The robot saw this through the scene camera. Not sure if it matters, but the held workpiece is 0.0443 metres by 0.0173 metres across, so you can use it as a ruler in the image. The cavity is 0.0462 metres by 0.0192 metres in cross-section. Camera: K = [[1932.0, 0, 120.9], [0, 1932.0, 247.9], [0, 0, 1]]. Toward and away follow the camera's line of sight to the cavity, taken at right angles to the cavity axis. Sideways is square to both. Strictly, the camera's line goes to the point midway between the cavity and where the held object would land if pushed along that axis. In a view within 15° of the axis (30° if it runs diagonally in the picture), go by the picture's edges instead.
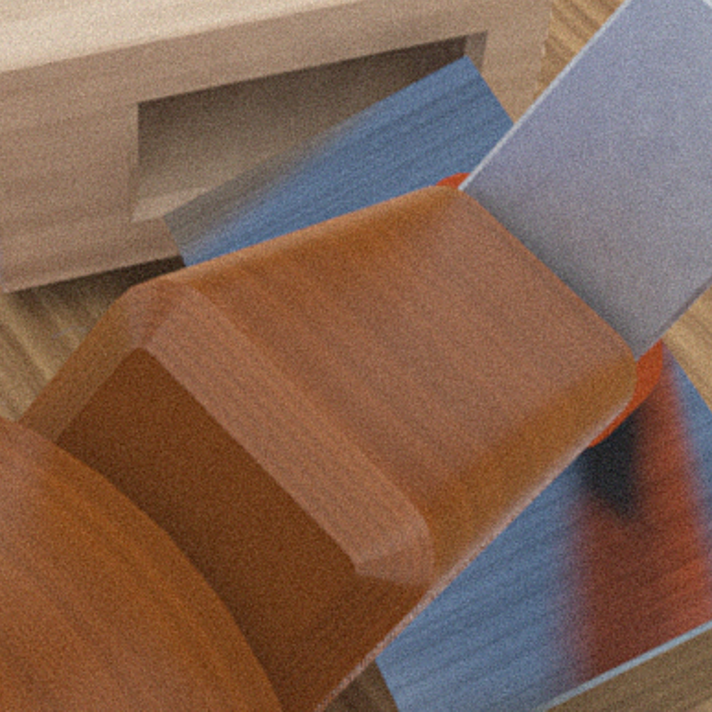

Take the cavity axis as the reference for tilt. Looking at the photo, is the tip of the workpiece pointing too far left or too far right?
It's pointing too far left.
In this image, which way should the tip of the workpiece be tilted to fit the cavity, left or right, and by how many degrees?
Right, 4 degrees
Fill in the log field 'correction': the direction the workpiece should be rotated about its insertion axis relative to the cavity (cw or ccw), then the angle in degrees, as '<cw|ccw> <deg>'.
cw 20
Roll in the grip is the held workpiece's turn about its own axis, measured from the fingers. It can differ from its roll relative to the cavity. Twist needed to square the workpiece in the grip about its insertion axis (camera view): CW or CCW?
CCW
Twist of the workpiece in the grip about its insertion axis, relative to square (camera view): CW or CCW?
CW
